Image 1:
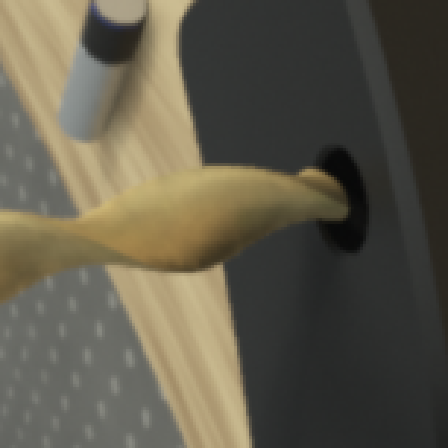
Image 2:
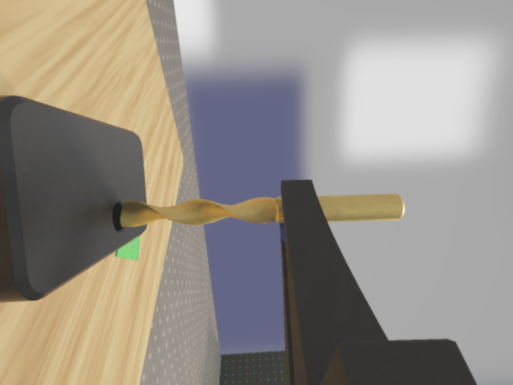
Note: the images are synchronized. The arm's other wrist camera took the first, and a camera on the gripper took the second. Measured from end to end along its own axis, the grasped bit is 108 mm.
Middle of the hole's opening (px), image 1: (339, 202)
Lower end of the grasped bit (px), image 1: (323, 193)
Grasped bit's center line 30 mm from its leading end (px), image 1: (67, 245)
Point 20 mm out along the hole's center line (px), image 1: (172, 229)
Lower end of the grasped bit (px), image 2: (123, 213)
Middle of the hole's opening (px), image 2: (119, 217)
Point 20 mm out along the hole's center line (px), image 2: (171, 214)
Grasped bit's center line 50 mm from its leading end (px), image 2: (251, 210)
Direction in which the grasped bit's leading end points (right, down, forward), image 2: [-1.00, 0.03, 0.00]
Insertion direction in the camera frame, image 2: [-1.00, 0.05, -0.03]
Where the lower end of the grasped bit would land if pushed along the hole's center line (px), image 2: (120, 214)
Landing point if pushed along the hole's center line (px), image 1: (332, 192)

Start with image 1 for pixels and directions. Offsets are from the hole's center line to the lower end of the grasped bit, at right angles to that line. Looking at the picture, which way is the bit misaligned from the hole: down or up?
Up

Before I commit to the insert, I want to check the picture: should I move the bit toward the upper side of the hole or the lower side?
Move it toward the lower side in the picture.

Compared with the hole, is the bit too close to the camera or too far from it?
Too far

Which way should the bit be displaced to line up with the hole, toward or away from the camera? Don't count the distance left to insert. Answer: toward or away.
toward

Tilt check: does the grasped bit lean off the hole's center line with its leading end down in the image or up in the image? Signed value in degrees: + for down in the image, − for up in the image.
-2

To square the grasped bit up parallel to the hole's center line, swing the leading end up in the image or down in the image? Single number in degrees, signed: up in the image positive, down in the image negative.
-2

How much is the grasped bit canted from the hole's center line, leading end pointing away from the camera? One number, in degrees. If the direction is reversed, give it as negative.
+1

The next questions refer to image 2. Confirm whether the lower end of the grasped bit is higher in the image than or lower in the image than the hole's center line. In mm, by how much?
Higher, 1.1 mm

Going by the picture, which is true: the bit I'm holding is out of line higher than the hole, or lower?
higher
